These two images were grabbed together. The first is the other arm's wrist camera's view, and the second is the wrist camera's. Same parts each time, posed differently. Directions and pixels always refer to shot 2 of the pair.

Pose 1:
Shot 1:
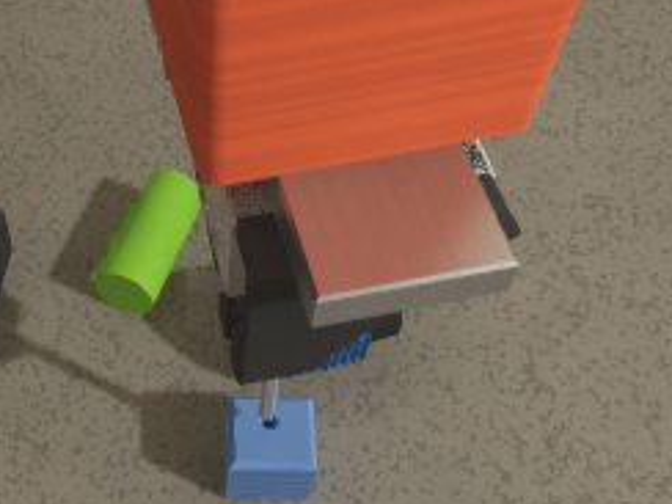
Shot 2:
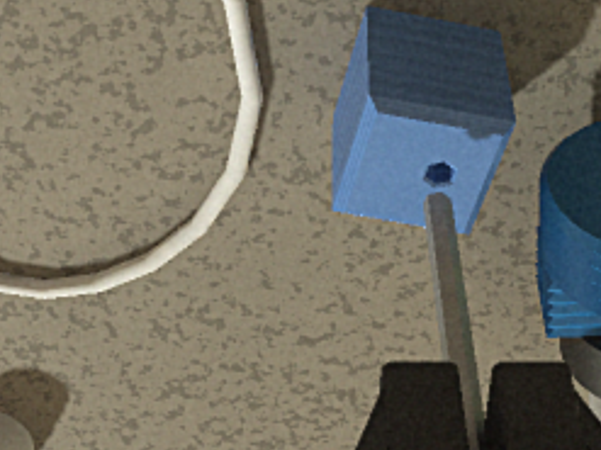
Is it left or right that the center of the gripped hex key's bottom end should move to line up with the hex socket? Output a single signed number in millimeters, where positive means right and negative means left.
+0.8
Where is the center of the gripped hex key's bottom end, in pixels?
[436, 200]
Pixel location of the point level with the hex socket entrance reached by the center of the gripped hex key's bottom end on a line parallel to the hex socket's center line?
[433, 166]
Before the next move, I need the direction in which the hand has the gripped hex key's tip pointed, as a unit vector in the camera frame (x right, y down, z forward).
[-0.01, -0.55, 0.83]
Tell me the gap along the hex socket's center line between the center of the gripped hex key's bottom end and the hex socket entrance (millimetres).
6.6 mm

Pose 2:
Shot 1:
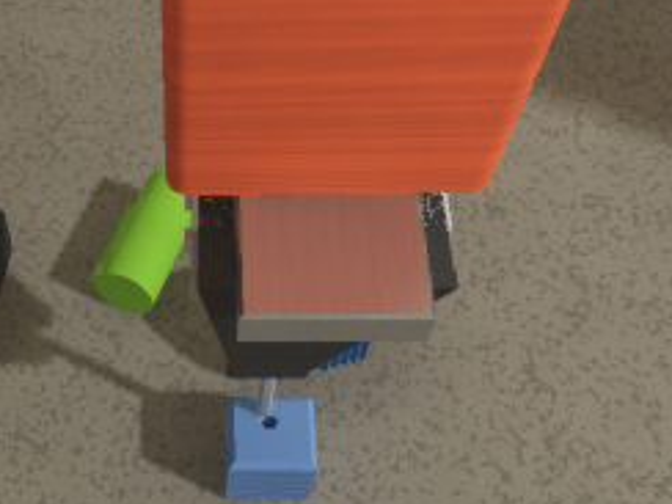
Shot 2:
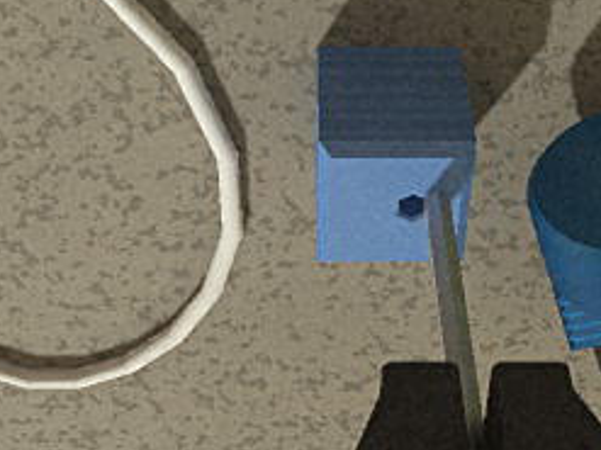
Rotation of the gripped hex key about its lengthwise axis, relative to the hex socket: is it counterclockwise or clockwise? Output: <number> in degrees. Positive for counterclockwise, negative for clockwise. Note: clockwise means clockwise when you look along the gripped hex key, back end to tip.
0
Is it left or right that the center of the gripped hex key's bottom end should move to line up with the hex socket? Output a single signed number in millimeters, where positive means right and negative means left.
-3.2
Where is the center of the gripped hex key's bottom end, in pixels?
[436, 200]
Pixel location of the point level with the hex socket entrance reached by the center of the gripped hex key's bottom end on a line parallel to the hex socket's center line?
[436, 199]
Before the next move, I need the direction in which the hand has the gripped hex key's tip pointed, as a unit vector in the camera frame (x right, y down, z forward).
[-0.01, -0.55, 0.83]
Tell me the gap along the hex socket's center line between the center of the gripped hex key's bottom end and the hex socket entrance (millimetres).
0.1 mm

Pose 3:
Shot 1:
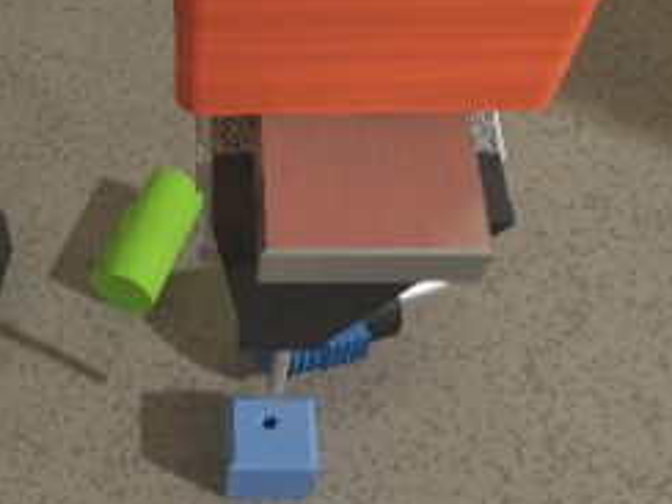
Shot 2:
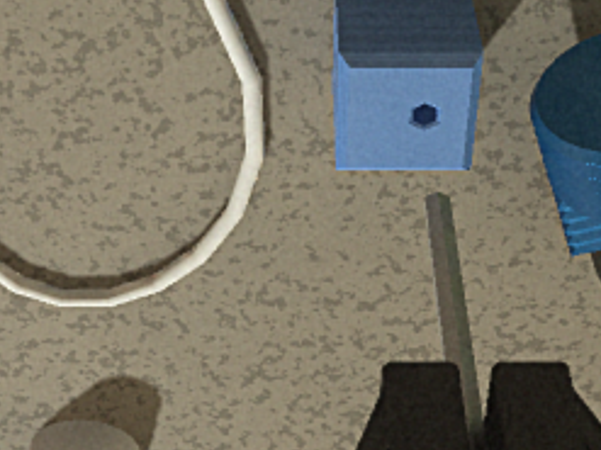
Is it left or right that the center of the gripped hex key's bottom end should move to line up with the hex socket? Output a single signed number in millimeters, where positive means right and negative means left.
0.0
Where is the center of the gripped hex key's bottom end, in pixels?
[436, 200]
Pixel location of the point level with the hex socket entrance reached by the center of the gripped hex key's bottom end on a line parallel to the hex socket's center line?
[425, 116]
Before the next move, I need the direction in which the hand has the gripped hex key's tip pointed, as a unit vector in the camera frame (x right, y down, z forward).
[-0.01, -0.55, 0.83]
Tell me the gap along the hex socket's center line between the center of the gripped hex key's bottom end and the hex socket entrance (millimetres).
17.5 mm

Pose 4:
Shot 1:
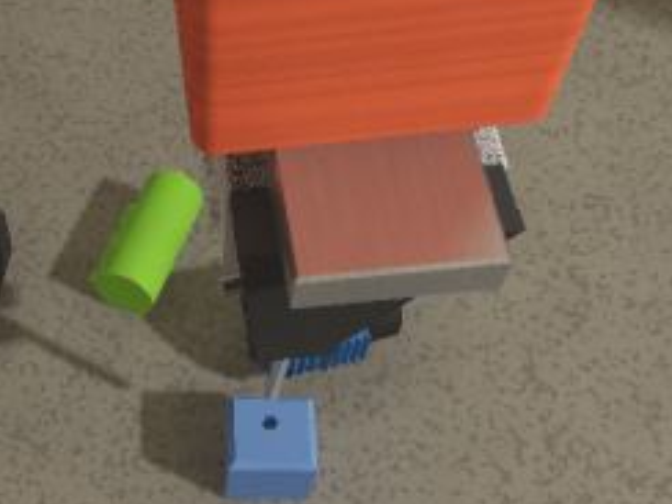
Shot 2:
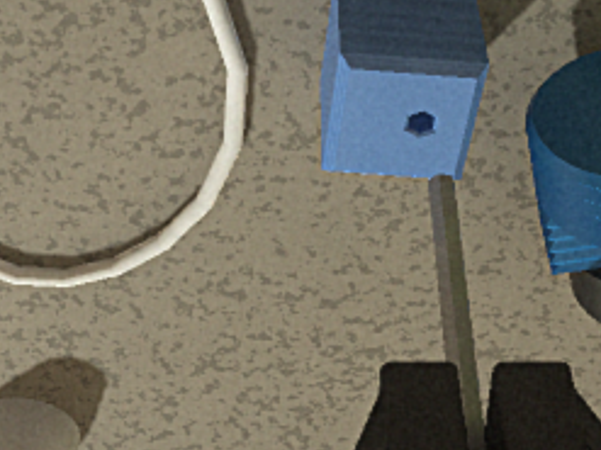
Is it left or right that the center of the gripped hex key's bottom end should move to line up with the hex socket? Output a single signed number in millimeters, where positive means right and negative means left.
-1.6
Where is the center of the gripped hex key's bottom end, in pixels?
[441, 181]
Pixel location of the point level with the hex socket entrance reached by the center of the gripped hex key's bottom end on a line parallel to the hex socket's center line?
[433, 121]
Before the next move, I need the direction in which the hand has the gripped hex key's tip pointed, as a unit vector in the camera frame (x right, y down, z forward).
[0.00, -0.63, 0.78]
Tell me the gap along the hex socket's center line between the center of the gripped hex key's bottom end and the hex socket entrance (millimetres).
12.0 mm

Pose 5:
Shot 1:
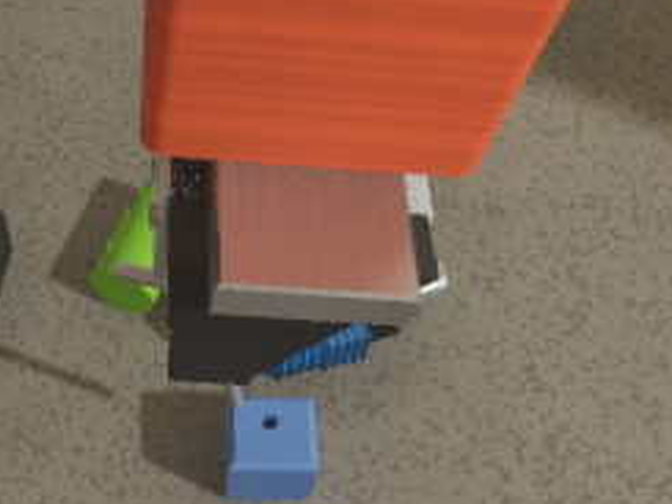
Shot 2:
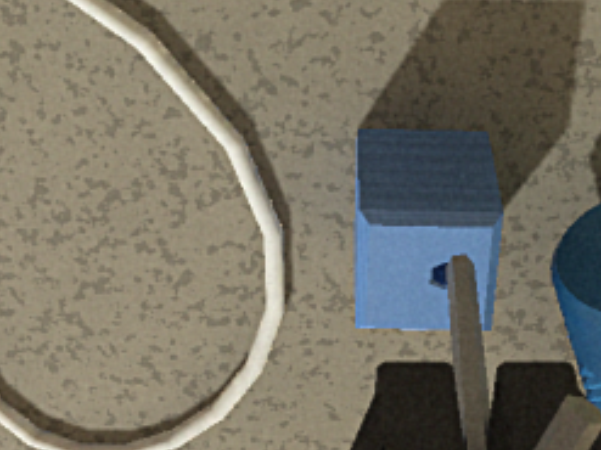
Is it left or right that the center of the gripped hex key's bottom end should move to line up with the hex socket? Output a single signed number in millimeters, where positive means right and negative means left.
-2.3
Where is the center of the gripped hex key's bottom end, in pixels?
[460, 264]
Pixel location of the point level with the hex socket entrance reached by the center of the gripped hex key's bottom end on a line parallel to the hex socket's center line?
[455, 229]
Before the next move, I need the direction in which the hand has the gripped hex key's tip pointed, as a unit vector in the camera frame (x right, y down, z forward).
[0.07, -0.29, 0.96]
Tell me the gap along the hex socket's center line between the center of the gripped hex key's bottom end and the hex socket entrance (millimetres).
7.8 mm

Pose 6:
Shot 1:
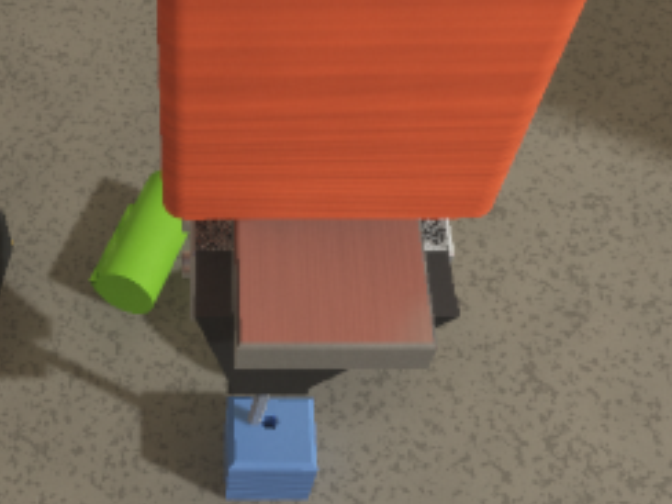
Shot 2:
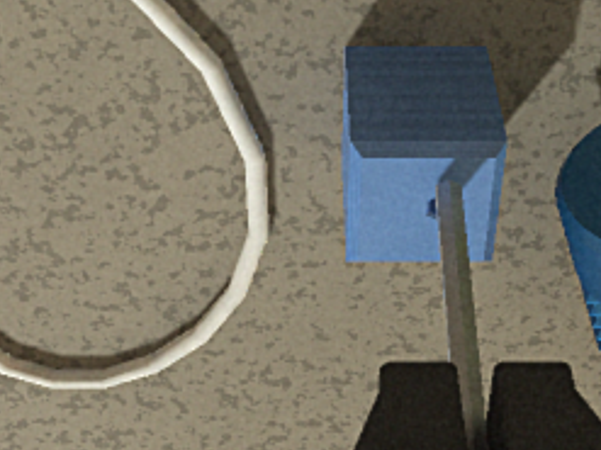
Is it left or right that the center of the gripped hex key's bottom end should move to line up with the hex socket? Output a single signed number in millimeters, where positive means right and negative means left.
-1.0
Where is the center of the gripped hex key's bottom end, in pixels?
[448, 188]
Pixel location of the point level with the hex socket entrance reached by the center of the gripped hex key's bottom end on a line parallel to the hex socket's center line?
[447, 187]
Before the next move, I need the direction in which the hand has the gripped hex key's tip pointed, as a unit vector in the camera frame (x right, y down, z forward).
[0.02, -0.60, 0.80]
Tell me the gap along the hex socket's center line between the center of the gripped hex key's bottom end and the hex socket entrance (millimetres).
0.3 mm
